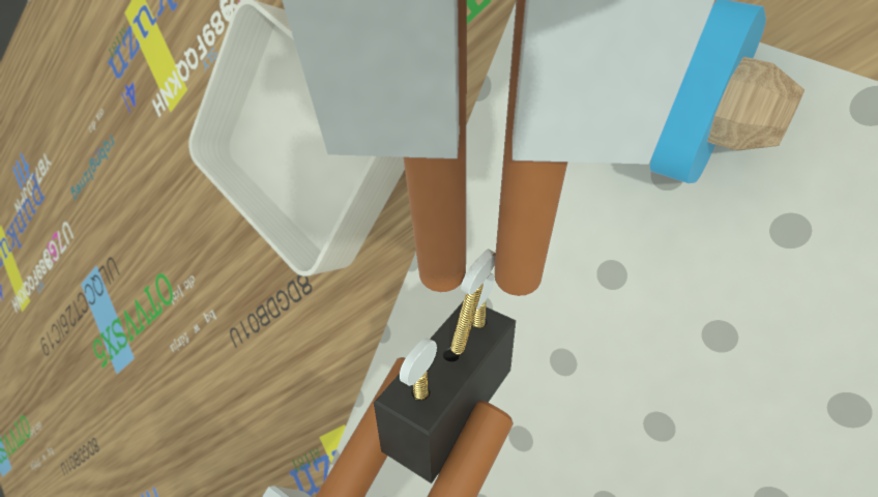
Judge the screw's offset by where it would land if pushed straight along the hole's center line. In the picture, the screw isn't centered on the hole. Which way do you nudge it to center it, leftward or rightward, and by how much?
Leftward, 1.7 mm
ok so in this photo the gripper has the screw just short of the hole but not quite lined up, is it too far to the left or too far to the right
too far to the right
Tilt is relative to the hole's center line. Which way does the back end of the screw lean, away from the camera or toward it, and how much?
Toward the camera, 5 degrees.
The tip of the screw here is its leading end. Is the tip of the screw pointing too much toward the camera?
No
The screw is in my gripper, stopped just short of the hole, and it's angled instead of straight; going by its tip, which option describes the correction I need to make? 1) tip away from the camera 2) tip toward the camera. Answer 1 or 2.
2
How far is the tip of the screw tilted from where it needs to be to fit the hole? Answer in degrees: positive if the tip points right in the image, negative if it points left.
-9°
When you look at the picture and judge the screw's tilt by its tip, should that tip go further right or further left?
The tip should go further right.
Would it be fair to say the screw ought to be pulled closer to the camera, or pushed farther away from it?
pulled
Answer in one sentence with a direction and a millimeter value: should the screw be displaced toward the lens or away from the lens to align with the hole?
It should be displaced 1.3 mm toward the lens.
